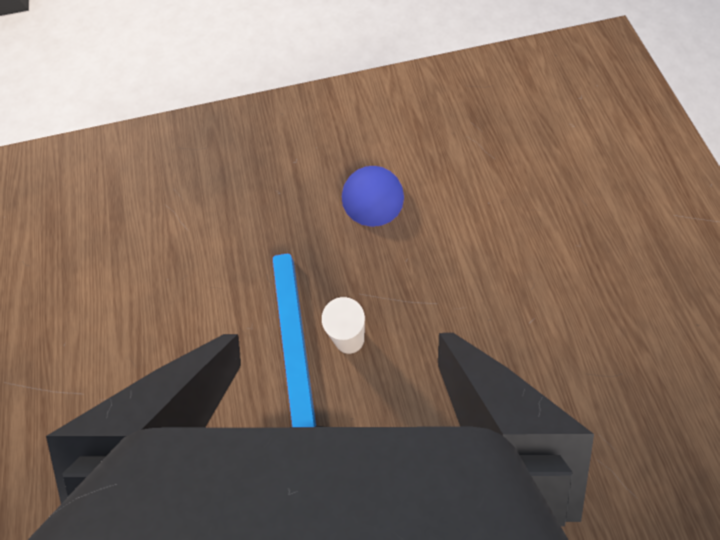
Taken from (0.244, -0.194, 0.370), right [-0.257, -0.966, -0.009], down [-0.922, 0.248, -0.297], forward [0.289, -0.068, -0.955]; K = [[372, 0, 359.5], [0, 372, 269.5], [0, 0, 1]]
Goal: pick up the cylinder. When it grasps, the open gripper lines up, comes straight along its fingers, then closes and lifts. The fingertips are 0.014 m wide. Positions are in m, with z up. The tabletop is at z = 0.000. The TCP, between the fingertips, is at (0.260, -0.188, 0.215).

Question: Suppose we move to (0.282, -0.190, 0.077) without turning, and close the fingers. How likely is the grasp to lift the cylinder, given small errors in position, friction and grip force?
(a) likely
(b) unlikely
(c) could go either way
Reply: a

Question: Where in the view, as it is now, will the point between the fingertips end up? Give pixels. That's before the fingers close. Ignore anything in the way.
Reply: (346, 337)

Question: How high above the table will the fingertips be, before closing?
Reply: 0.077 m

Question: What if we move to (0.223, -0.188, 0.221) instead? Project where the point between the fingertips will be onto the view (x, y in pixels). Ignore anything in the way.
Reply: (362, 449)

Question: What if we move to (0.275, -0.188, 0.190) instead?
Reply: (334, 323)

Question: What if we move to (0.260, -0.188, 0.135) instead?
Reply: (347, 362)

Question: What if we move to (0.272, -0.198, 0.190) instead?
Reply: (355, 324)
